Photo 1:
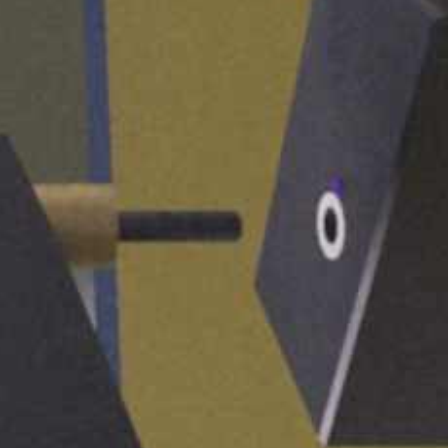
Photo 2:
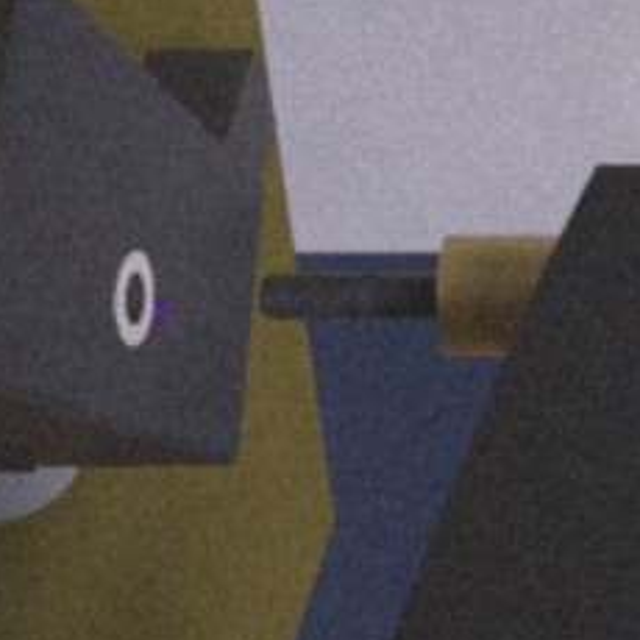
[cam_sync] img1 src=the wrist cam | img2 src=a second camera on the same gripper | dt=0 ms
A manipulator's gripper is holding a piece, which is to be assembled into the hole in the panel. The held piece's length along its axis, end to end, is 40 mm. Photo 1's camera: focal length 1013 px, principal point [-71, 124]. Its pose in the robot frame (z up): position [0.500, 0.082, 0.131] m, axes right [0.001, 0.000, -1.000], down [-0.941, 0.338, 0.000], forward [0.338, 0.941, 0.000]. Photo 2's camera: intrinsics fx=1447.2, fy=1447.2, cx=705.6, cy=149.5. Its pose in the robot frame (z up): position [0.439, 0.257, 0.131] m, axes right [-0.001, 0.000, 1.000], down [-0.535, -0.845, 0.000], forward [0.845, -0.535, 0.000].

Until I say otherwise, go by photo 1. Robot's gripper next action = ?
It's lined up and straight, so guide it straight in.
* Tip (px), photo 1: [239, 226]
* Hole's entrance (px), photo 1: [330, 225]
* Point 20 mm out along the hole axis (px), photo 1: [146, 225]
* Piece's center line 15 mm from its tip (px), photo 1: [101, 226]
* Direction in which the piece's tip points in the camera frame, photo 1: [1.00, 0.00, 0.00]
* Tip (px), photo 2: [263, 296]
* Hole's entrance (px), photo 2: [134, 298]
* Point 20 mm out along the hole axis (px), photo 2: [397, 298]
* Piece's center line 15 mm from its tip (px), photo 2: [460, 295]
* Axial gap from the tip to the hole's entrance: 10 mm
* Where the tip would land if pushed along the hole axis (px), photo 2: [133, 296]
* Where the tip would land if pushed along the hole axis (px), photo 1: [330, 226]
